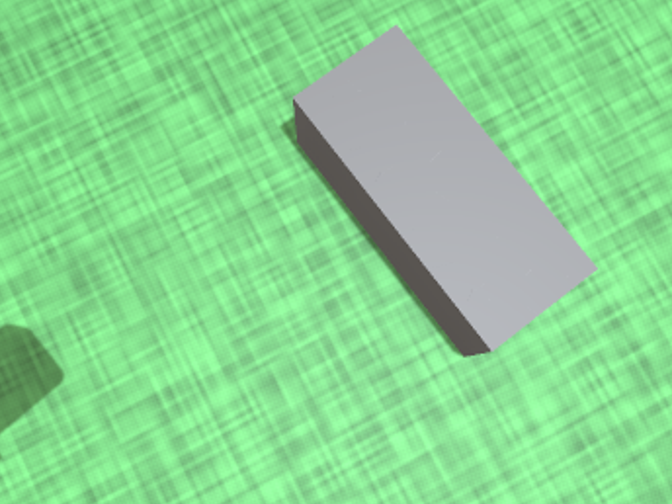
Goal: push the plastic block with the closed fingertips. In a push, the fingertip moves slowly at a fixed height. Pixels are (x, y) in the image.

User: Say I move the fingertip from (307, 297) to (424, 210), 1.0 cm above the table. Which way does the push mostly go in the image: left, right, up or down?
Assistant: right

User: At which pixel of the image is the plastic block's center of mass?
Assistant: (432, 199)

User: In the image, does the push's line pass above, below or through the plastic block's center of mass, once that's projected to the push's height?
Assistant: Through it

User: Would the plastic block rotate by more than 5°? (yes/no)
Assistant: no
